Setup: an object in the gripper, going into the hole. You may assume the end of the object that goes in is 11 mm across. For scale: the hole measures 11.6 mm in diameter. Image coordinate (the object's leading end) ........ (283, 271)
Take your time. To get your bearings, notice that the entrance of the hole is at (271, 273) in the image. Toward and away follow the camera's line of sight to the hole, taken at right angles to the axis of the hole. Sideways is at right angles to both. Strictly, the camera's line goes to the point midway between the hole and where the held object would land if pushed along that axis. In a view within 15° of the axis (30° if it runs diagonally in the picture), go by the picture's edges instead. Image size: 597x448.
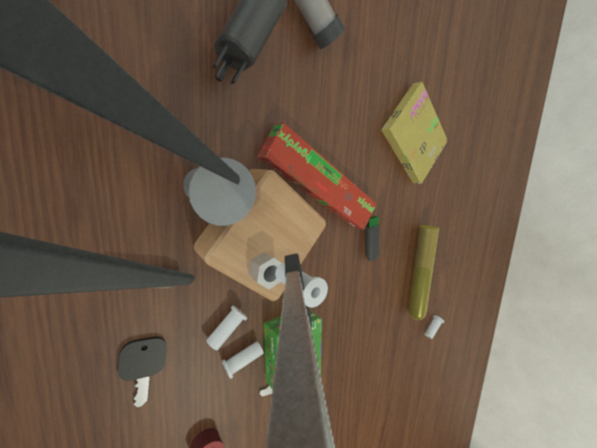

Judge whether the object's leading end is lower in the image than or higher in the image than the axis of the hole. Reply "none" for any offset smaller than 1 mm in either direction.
higher
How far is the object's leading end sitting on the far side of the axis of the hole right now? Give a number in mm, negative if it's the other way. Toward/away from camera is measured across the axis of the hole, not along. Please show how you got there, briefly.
Tip at (283, 271), hole at (271, 273)
Gap along the axis ≈ 20.0 mm
Pushed straight in, it lands at (267, 261)
Its miss has a component of 10.0 px closer to the camera
Scale that way ≈ 1.28 px/mm
Offset = 10.0 / 1.28 = 7.8 mm
=> -7.8
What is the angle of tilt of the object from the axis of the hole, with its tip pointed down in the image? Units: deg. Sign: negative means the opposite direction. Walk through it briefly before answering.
Tip at (283, 271)
30 mm back along its center line: (315, 292)
If it were straight, that would be at (315, 292)
The difference has a component of 0.0 px up in the image
At about 2.08 px/mm, that's 0.0 / 2.08 = 0.0 mm
Its back end leans asin(0.0 / 30) = 0° that way
=> 0
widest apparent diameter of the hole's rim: 18 px
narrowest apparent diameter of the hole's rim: 14 px
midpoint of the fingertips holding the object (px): (297, 281)
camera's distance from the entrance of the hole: 18.2 cm
